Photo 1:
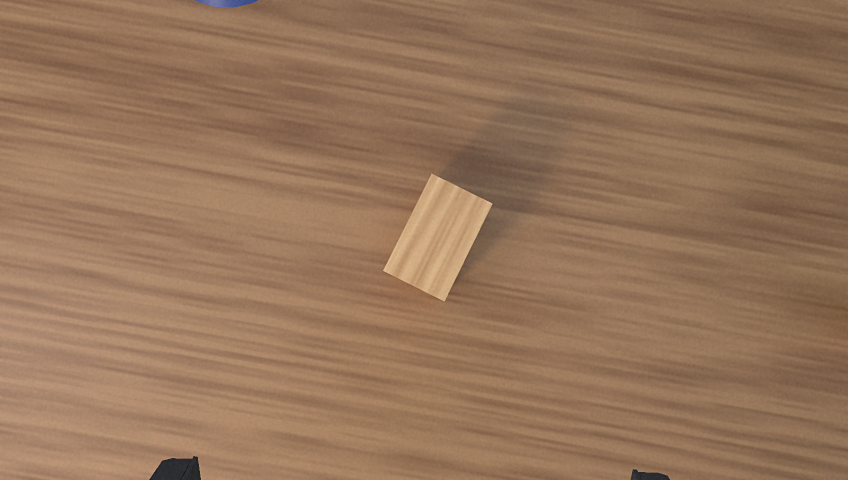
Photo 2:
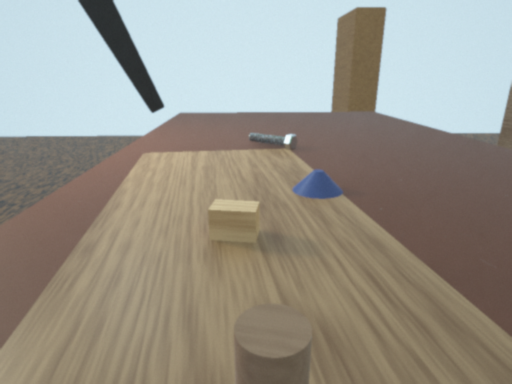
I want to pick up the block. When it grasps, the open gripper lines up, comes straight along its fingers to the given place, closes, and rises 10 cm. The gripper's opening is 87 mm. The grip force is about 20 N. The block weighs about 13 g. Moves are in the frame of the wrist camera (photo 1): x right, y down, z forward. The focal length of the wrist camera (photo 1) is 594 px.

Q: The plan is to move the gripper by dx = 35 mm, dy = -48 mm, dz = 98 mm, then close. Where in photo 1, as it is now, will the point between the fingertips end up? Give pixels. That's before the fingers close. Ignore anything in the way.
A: (515, 239)

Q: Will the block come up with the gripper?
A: No
